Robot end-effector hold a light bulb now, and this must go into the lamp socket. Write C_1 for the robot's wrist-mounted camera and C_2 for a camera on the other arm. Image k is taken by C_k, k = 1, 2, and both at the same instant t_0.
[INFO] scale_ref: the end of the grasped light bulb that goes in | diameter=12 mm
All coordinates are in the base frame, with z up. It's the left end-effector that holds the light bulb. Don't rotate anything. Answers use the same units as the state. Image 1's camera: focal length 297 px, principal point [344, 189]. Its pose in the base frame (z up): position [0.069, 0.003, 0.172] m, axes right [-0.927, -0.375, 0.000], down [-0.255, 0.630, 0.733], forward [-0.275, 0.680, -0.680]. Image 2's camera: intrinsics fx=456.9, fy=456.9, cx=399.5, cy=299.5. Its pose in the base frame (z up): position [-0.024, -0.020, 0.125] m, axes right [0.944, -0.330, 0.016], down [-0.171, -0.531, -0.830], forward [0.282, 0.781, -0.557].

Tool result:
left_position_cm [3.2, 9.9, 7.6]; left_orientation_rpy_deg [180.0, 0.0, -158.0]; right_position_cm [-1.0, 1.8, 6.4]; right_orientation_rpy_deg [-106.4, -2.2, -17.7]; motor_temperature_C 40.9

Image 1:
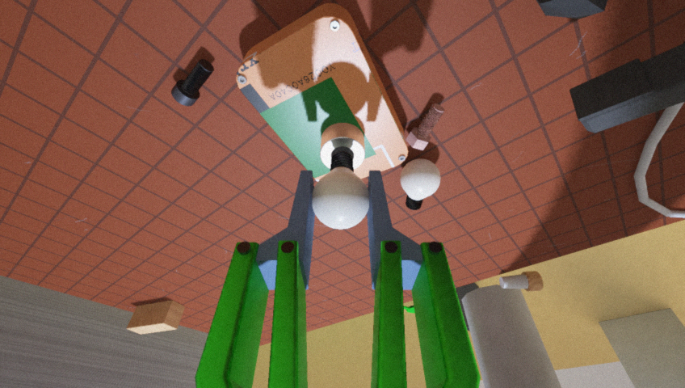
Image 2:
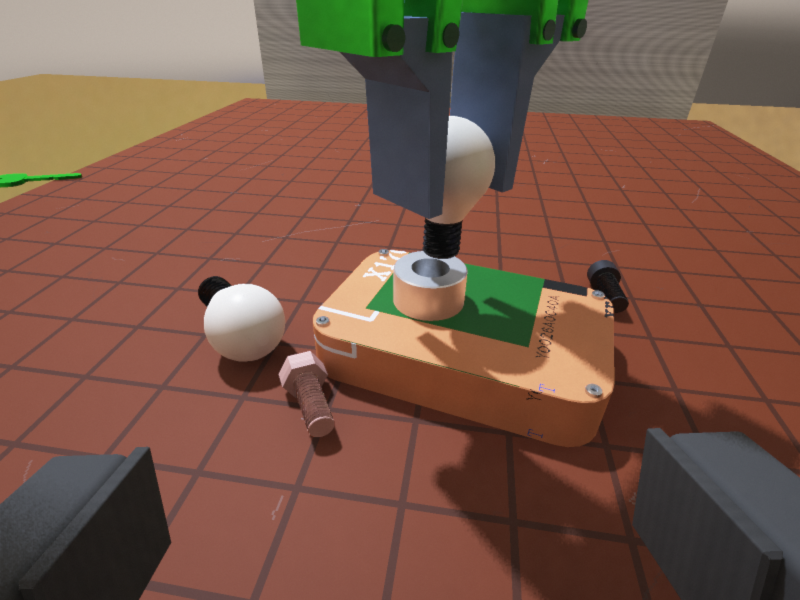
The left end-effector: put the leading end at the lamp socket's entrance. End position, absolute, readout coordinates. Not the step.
[3.0, 10.3, 6.8]
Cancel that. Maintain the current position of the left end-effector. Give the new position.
[3.2, 9.9, 7.6]
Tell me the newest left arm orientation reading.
[180.0, 0.0, -158.0]
